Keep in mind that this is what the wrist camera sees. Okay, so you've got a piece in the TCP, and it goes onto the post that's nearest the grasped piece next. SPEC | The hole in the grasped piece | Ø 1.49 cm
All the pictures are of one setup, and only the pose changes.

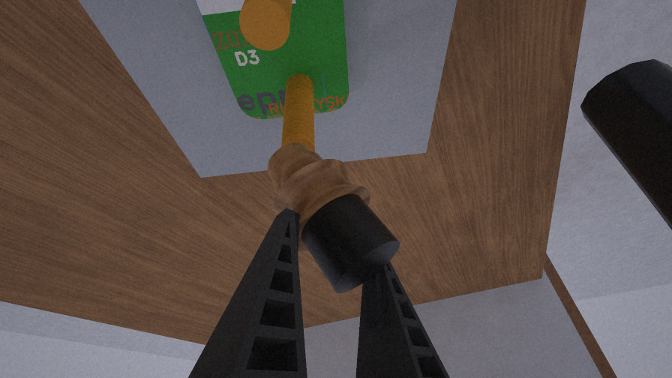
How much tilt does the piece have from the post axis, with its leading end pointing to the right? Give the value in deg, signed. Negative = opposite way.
-30
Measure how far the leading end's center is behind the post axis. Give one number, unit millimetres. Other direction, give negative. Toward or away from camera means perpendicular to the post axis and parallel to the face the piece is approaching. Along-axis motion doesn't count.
-2.7
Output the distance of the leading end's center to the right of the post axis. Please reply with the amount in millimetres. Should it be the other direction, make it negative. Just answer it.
-3.8
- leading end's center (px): (288, 161)
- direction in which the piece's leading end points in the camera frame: [-0.55, -0.67, 0.50]
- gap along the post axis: 9.2 mm

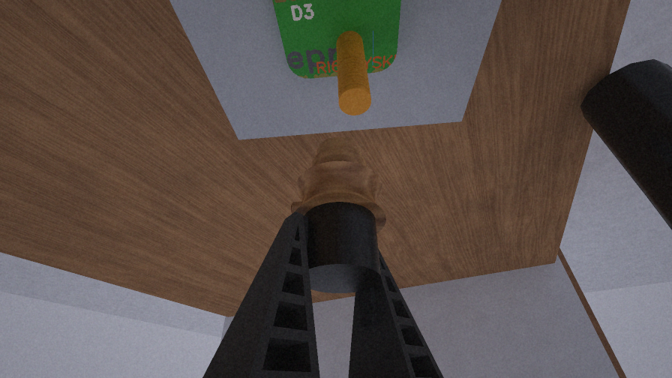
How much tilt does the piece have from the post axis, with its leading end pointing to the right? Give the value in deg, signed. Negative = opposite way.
1
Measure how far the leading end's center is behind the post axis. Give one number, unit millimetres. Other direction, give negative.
5.9
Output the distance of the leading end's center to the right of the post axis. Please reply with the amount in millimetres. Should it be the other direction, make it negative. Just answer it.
-8.5
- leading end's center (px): (338, 153)
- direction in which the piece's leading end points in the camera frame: [0.00, -0.80, 0.60]
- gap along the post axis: 24.7 mm

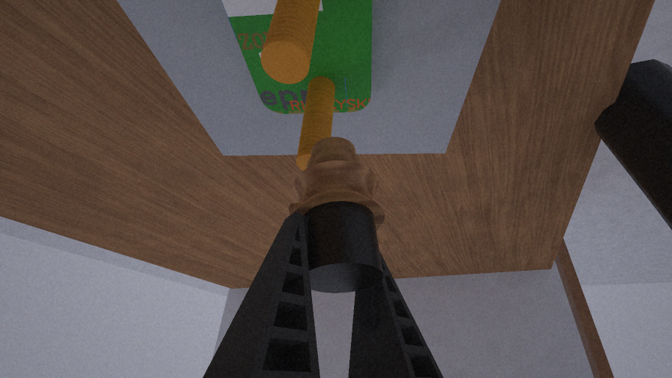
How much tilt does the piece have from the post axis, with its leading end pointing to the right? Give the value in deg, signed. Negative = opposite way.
-6
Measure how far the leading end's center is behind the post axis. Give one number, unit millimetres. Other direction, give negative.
-11.7
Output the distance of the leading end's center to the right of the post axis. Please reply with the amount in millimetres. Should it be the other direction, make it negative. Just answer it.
8.5
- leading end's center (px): (333, 153)
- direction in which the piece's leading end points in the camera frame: [-0.06, -0.79, 0.61]
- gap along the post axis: 1.7 mm

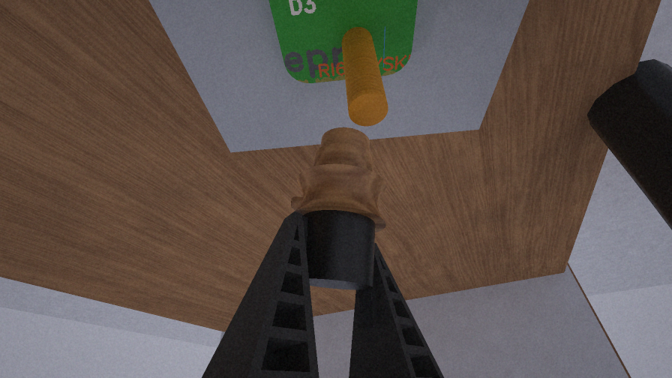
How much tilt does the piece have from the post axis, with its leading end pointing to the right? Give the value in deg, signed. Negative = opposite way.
9
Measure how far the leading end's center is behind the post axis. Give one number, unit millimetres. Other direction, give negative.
9.9
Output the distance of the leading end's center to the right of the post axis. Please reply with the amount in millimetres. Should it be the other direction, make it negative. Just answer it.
-9.9
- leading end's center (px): (345, 141)
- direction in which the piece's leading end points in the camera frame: [0.09, -0.91, 0.41]
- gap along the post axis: 3.9 mm

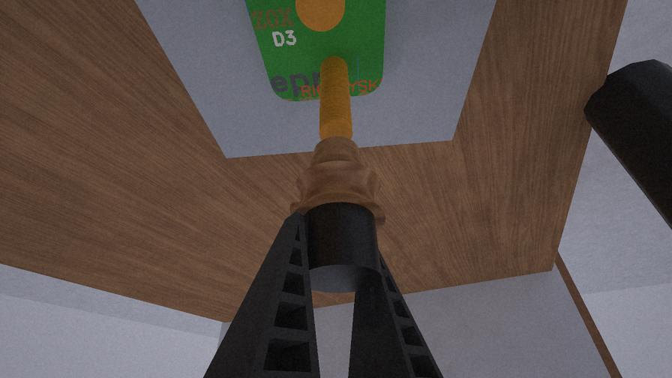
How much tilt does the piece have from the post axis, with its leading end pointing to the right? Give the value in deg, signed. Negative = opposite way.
0
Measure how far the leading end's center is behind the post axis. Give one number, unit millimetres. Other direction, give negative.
0.0
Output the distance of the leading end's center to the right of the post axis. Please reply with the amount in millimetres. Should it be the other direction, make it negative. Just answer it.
0.0
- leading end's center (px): (336, 152)
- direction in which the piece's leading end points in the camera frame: [-0.02, -0.80, 0.59]
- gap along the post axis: 10.8 mm

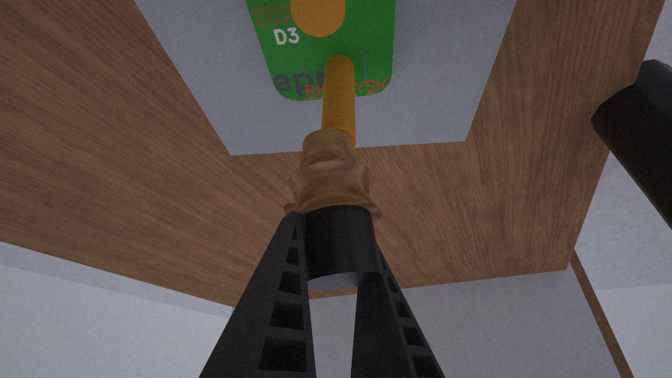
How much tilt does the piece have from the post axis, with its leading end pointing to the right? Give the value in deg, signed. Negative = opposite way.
-8
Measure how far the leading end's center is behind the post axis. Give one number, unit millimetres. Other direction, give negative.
-2.5
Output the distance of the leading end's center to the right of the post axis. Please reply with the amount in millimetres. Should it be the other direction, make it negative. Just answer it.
-5.0
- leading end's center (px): (325, 143)
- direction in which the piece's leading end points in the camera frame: [-0.12, -0.87, 0.47]
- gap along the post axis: 3.5 mm

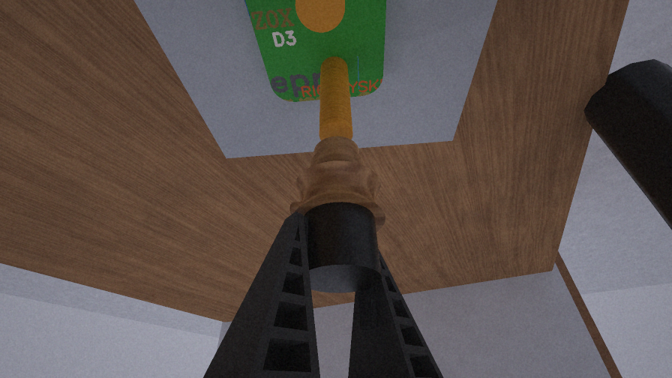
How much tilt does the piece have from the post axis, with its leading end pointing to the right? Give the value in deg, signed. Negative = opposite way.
0
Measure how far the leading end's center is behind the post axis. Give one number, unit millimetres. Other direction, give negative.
0.0
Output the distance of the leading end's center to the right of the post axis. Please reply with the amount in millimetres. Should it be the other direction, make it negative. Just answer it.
0.0
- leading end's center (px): (336, 152)
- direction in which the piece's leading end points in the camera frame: [-0.02, -0.80, 0.59]
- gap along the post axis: 10.2 mm

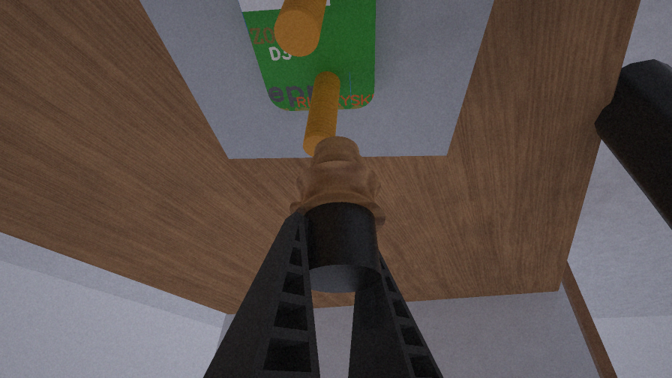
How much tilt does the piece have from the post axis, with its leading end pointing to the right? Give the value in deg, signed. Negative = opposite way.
-5
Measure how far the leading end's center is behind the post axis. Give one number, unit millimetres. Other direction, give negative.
-10.0
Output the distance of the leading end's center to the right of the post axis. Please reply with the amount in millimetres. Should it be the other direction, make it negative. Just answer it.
8.1
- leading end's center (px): (336, 152)
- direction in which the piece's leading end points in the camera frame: [-0.02, -0.80, 0.59]
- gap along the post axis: 11.3 mm
